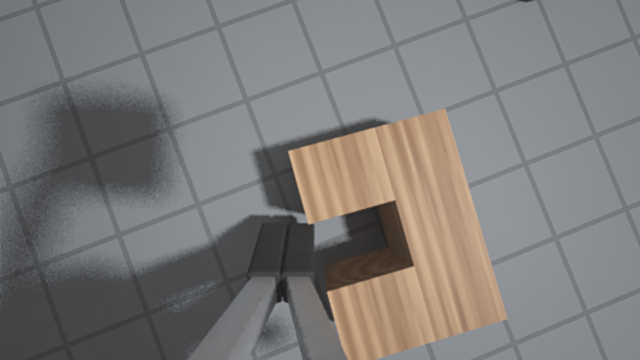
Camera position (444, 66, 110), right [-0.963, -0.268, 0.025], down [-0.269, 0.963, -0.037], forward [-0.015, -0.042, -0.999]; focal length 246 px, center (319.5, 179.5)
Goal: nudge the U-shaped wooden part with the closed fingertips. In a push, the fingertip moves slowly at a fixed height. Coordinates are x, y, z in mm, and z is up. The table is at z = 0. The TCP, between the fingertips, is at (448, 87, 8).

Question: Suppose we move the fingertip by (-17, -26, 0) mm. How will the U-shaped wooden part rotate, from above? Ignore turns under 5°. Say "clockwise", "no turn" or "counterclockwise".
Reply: clockwise
